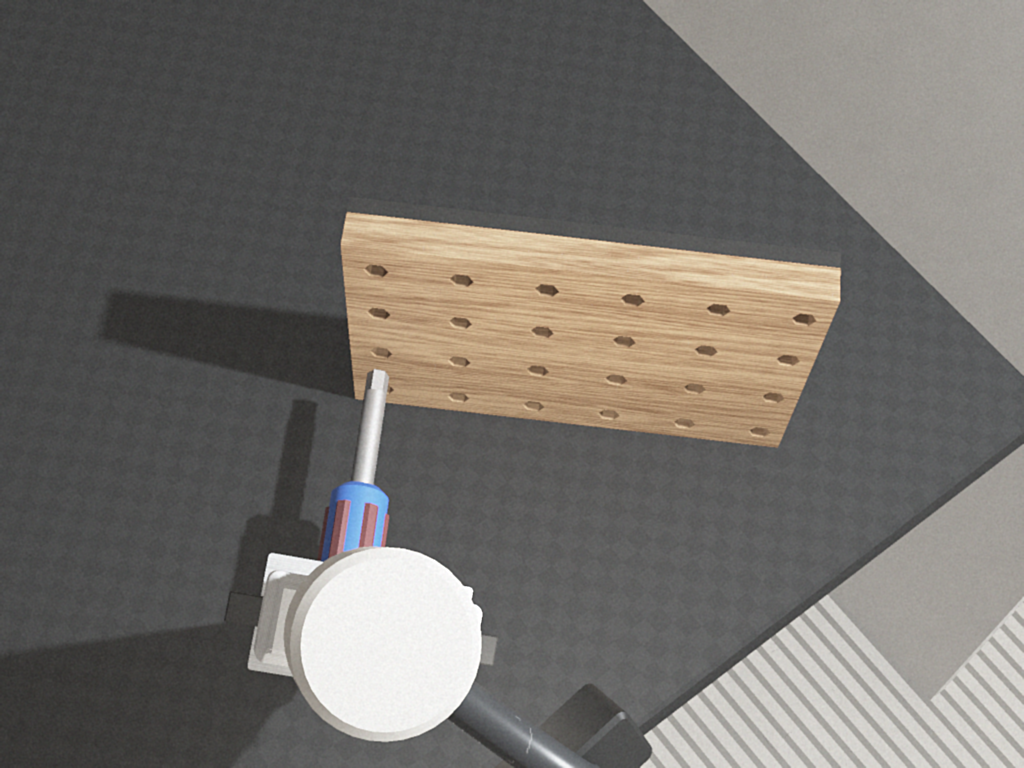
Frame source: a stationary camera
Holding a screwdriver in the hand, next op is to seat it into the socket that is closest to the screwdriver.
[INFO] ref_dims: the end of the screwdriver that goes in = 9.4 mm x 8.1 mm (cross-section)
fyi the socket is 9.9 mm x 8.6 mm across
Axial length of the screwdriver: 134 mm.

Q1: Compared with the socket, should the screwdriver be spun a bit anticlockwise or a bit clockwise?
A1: anticlockwise
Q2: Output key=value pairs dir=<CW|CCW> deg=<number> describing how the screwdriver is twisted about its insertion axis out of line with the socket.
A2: dir=CW deg=11
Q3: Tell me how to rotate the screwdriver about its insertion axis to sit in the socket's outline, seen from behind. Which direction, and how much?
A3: Counterclockwise, 11 degrees
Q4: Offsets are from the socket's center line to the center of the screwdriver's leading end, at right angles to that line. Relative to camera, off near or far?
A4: Far
